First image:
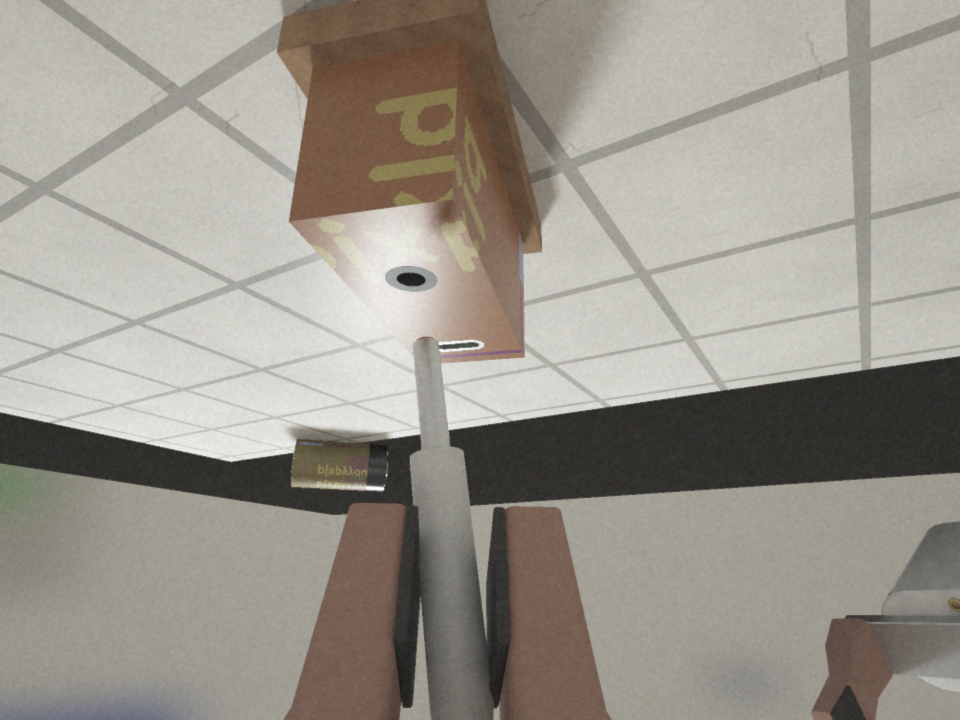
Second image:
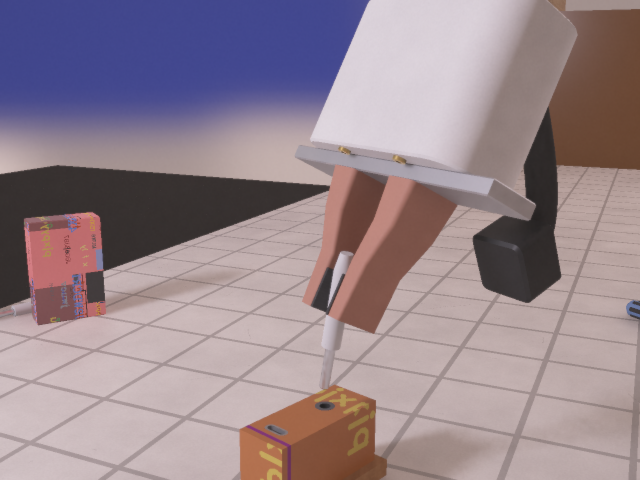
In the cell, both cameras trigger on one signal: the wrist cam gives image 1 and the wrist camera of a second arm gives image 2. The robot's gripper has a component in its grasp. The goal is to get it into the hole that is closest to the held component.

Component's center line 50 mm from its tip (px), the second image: (344, 267)
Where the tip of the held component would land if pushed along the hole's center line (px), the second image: (323, 409)
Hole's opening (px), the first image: (411, 279)
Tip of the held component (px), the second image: (323, 387)
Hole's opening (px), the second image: (324, 406)

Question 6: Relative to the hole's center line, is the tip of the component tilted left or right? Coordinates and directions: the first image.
Left

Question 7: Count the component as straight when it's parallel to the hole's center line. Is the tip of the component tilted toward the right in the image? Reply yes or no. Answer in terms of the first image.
no
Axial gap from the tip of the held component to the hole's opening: 9.3 mm

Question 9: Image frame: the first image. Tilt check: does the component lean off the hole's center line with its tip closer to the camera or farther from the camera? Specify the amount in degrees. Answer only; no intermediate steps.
Farther, 5.4°

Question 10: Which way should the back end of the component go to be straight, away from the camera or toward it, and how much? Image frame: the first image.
Away from the camera, 5.4 degrees.
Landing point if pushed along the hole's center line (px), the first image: (428, 286)
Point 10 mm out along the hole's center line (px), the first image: (407, 339)

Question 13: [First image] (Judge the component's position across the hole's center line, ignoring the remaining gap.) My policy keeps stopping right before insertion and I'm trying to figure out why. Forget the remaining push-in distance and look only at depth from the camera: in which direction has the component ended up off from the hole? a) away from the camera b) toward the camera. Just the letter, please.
a
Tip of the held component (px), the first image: (425, 340)
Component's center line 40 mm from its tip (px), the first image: (454, 628)

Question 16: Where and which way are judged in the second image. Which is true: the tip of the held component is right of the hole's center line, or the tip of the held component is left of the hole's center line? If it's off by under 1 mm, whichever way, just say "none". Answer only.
none
